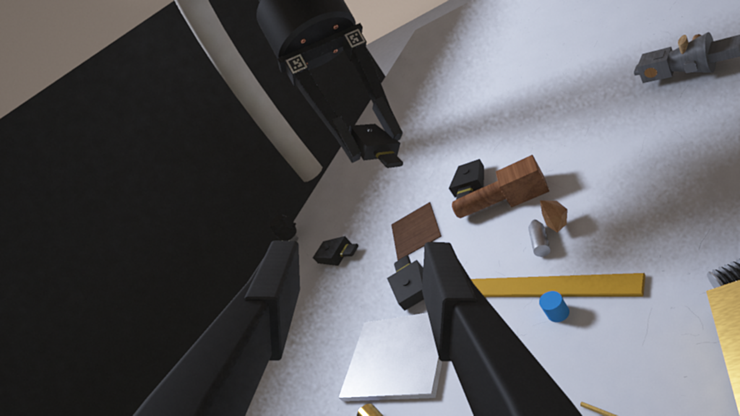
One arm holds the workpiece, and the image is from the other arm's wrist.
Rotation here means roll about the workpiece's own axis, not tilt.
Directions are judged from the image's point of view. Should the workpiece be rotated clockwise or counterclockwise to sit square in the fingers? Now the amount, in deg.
Counterclockwise, 25°
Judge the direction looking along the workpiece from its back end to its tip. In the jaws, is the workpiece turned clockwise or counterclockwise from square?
Counterclockwise
